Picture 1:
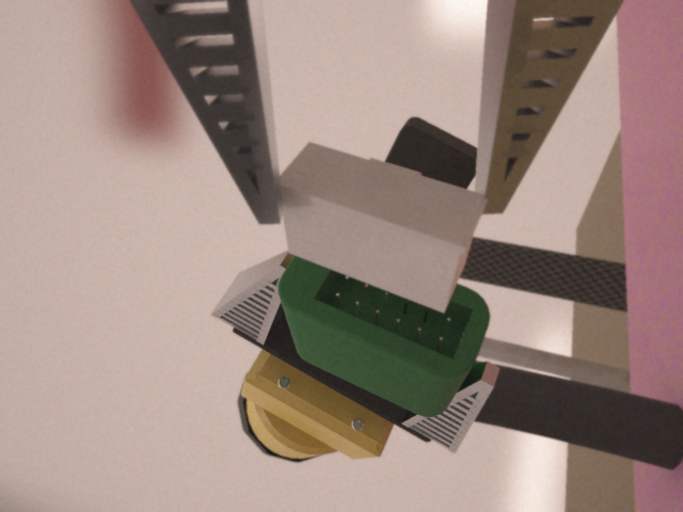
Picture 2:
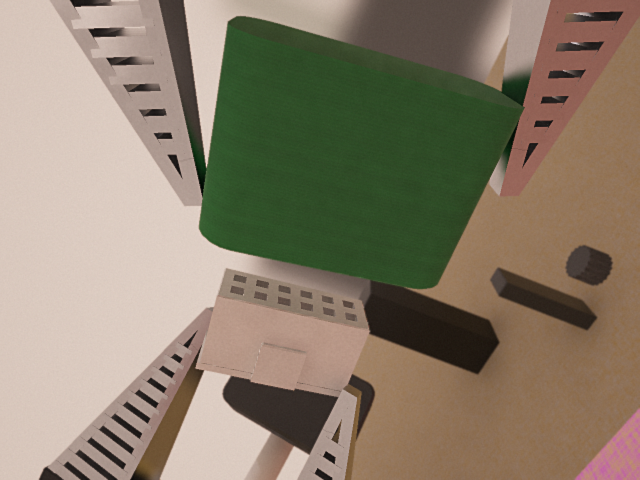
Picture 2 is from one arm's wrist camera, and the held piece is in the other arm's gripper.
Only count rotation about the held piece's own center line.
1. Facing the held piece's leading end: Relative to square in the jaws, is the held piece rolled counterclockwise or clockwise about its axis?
counterclockwise

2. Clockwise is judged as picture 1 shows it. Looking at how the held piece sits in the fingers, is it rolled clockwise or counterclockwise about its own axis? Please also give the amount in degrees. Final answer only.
clockwise, 28°

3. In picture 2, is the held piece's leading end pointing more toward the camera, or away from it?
toward

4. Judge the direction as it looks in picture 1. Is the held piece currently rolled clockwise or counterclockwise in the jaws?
clockwise

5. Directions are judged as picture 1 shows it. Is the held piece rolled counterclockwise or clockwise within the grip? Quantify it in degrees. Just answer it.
clockwise, 28°
